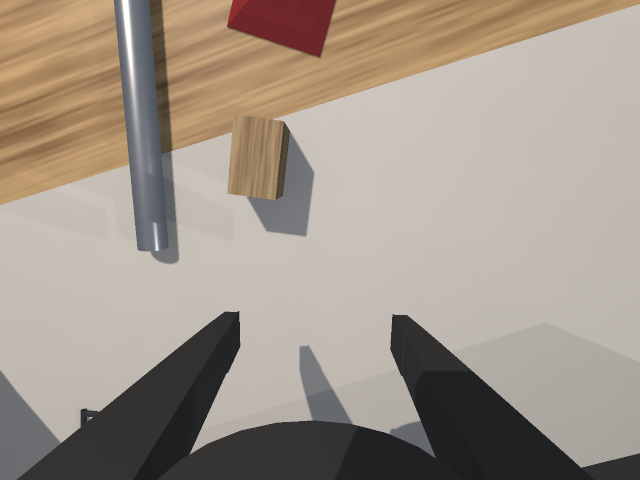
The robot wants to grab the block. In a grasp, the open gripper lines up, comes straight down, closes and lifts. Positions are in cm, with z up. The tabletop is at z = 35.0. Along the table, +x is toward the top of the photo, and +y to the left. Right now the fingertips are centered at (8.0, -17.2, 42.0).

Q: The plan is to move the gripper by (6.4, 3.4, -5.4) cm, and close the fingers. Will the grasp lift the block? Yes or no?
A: Yes

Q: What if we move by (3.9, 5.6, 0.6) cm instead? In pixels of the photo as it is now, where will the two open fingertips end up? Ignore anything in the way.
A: (93, 245) and (259, 249)

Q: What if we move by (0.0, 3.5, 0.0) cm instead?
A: (160, 328) and (312, 331)

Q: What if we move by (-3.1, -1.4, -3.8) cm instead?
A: (282, 349) and (399, 351)
